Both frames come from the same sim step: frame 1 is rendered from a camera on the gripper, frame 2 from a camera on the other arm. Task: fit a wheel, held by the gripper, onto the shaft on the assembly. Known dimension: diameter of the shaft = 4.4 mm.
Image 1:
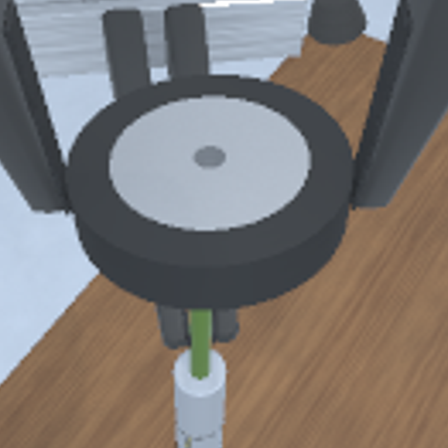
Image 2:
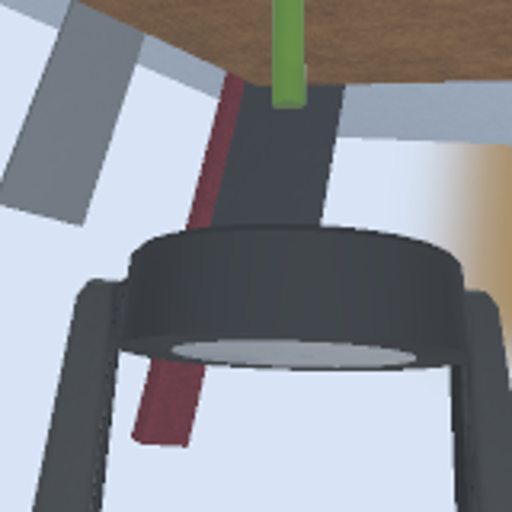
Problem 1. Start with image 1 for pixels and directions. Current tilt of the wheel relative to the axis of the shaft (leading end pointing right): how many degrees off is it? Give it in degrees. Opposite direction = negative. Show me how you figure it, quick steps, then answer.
Leading end at (211, 204)
10 mm back along its center line: (209, 155)
If it were straight, that would be at (212, 161)
The difference has a component of 3.5 px left
At about 7.14 px/mm, that's 3.5 / 7.14 = 0.5 mm
Its tail end leans asin(0.5 / 10) = 3° that way, so its leading end points right
Answer: +3
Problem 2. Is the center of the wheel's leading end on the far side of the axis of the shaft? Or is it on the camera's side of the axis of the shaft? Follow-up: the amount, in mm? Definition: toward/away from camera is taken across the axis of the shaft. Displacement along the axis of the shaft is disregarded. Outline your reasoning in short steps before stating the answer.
Image 1: leading end at (211, 204), shaft at (201, 244)
Image 2: leading end at (295, 262), shaft at (288, 105)
Let g be the gap along the axis, d the offset away from image 1's camera, and s the offset to the right in image 1
s ≈ 1.6 mm
In image 1 it looks 5.9 mm out along the axis: 0.57 g + 0.82 d - 0.01 s = 5.9
In image 2 it looks 18.5 mm out along the axis: 0.97 g - 0.23 d + 0.04 s = 18.5
Solving: g = 17.8 mm, d = -5.1 mm
Answer: 5.1 mm to the camera's side
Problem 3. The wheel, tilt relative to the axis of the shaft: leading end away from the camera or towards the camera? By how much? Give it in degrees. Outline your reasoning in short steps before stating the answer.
If it were straight, the wheel would be seen about 38° from end-on
It's seen about 45° from end-on
Its tail end leans 45 - 38 = 7° away from the camera, so its leading end points towards the camera
Answer: 7° towards
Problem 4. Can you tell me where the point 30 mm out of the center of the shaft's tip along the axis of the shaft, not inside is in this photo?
(201, 124)
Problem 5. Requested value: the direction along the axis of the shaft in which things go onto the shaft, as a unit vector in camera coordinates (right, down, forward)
[-0.03, 0.66, 0.75]
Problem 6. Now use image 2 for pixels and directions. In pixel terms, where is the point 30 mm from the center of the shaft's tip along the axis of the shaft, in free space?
(288, 387)
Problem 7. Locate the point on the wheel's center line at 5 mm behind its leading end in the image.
(294, 309)
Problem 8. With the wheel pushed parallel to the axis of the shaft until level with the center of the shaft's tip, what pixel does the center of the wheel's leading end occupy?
(294, 114)
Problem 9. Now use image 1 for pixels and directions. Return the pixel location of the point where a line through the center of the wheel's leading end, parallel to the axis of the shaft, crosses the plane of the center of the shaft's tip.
(210, 269)
